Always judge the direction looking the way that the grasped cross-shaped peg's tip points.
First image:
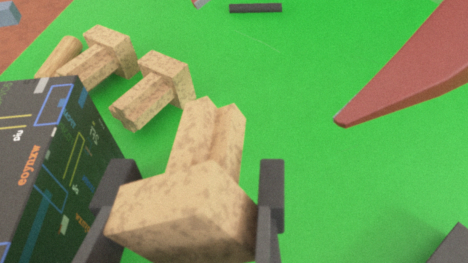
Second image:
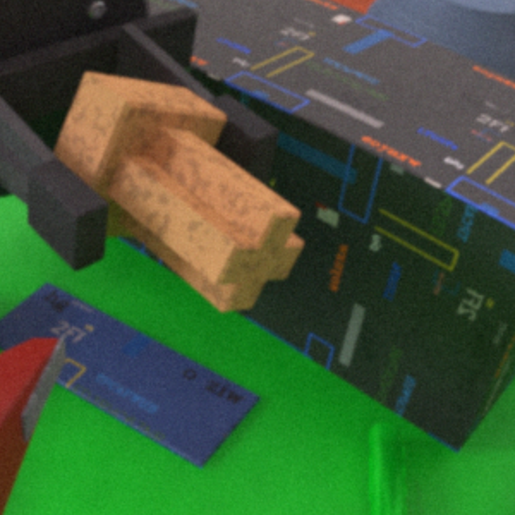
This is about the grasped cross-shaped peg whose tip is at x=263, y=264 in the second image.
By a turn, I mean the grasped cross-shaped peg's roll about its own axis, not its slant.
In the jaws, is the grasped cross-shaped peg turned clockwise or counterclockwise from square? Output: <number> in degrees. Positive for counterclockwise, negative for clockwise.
24
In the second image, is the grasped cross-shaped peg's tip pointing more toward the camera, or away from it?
toward
